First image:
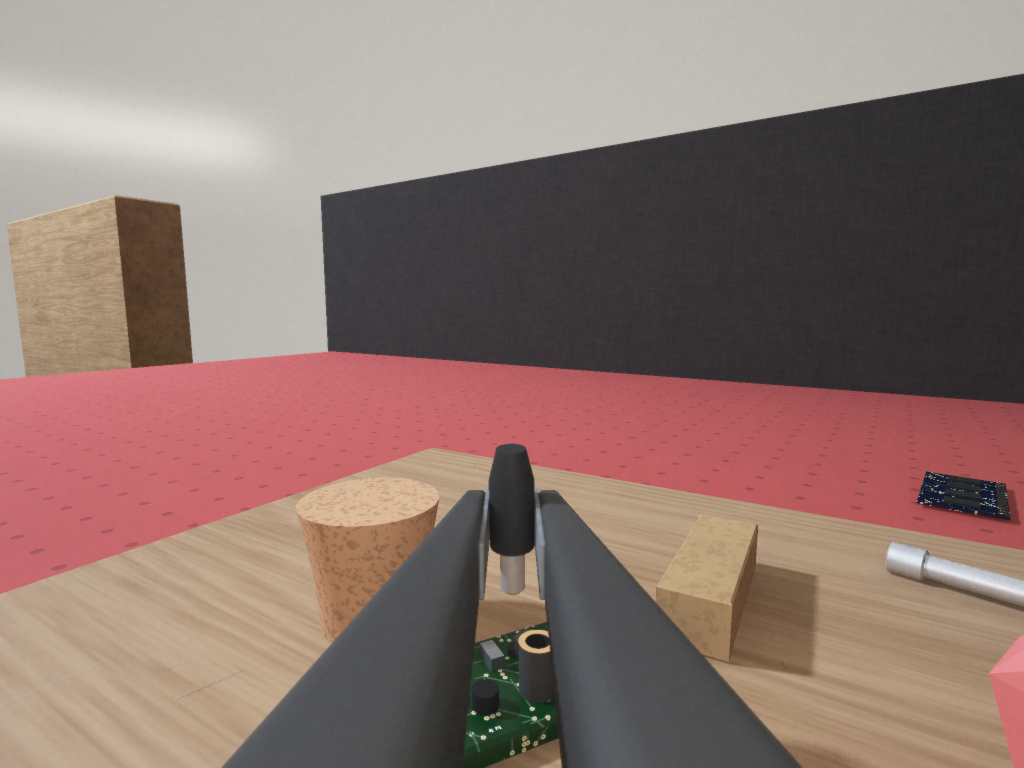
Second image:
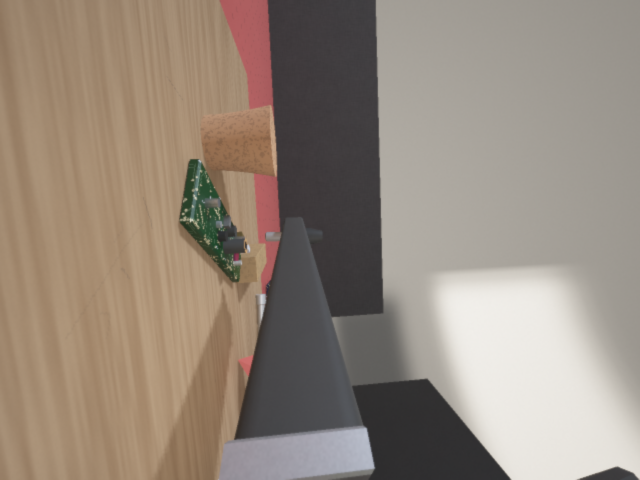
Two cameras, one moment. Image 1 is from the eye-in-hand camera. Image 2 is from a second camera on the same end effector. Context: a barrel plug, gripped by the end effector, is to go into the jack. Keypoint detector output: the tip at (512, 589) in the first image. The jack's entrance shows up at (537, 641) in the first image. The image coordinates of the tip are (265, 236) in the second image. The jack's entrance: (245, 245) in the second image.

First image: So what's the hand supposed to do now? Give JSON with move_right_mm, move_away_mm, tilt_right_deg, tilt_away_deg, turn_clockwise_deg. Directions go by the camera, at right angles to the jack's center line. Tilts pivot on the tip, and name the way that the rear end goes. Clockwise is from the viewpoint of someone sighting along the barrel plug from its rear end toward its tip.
{"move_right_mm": 5.6, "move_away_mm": -0.5, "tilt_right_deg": 1, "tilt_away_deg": 5, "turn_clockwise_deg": 0}
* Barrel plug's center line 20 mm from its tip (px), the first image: (511, 506)
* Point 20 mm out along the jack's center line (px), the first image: (538, 557)
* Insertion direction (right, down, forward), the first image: [0.00, 0.99, 0.14]
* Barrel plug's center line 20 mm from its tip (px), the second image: (299, 236)
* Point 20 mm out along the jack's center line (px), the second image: (280, 244)
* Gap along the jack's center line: 12.0 mm
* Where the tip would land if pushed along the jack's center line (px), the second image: (244, 237)
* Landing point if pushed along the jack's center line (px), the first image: (512, 639)
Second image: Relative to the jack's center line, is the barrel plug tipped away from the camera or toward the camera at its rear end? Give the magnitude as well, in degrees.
4° toward
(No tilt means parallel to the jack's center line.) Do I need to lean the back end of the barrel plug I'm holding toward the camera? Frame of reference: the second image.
No.
